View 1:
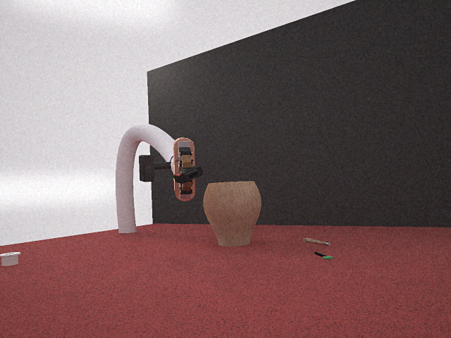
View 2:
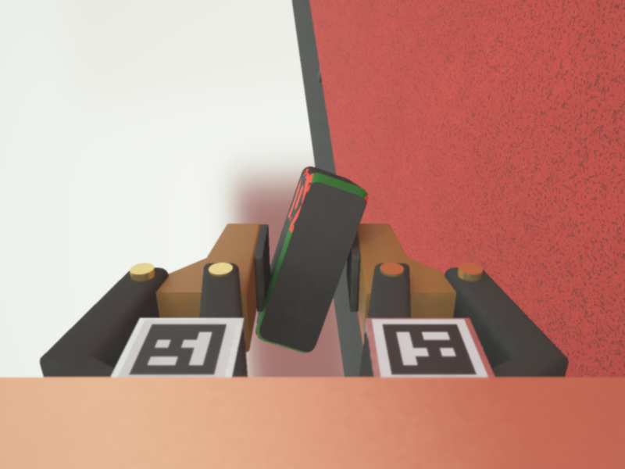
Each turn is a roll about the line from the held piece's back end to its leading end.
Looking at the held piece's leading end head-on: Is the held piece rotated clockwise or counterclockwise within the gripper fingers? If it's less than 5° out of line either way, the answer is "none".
Counterclockwise
